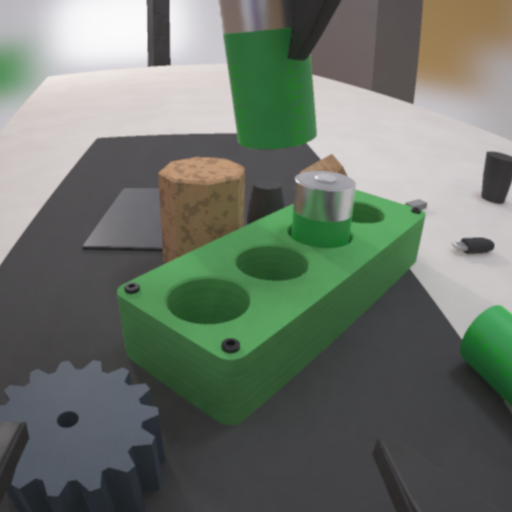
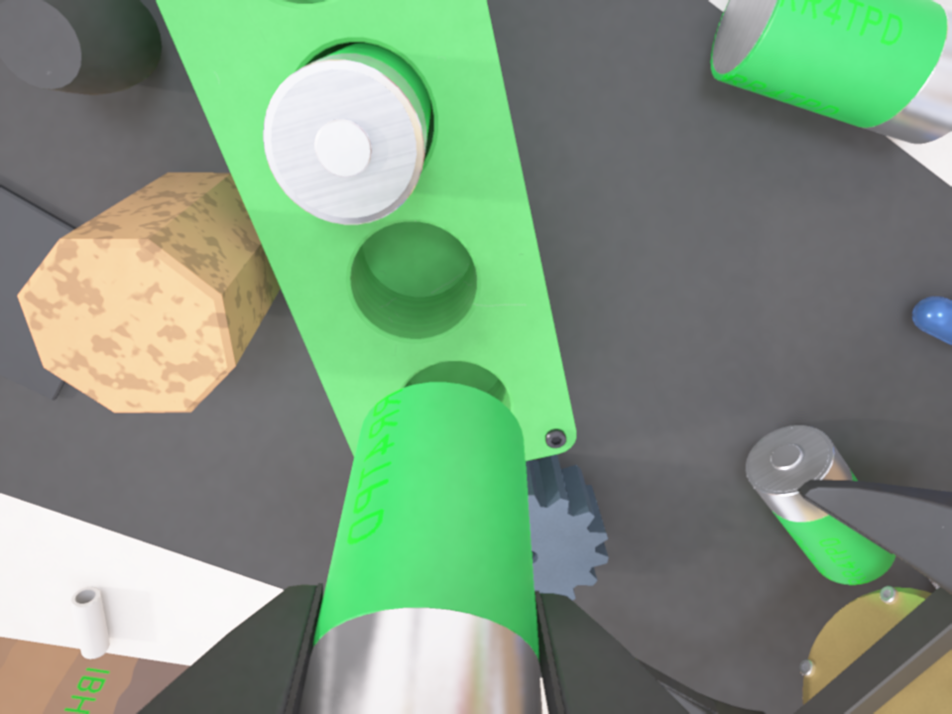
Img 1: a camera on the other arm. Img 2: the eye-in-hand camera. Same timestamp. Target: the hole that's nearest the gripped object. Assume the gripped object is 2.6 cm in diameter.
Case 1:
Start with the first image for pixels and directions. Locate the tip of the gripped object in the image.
[277, 137]

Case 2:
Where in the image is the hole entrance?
[272, 260]

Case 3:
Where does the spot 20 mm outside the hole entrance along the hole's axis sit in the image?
[275, 213]

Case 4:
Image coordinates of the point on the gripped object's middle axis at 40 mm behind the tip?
[263, 16]

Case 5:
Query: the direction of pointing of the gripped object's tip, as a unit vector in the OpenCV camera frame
[0.13, 0.83, 0.54]

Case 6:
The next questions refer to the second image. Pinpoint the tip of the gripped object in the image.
[442, 443]

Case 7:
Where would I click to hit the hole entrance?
[413, 284]

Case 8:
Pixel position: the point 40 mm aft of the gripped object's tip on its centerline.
[422, 705]

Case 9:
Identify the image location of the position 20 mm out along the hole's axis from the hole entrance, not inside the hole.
[409, 324]

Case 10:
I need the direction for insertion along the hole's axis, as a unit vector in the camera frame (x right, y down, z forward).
[-0.04, -0.49, 0.87]

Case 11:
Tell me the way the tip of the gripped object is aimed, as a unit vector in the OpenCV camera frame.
[0.01, -0.61, 0.79]

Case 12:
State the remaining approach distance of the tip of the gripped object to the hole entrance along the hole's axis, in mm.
50.8 mm

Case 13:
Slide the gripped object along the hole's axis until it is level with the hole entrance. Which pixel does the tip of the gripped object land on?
[443, 308]

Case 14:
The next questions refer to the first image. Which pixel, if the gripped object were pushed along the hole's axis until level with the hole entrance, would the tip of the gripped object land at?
[270, 272]

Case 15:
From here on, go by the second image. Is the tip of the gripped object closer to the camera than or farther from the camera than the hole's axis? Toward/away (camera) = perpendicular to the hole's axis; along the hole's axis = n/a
farther

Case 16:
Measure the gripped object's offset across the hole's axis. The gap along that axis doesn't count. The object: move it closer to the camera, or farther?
Closer

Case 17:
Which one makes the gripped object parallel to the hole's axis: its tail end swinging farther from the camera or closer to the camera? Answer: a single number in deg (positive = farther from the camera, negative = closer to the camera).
-8

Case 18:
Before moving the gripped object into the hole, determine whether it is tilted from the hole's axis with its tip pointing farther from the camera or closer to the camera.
closer

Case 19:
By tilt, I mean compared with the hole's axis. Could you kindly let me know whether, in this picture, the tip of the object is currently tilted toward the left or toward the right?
The tip is tilted toward the right.

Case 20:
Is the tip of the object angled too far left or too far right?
Too far right
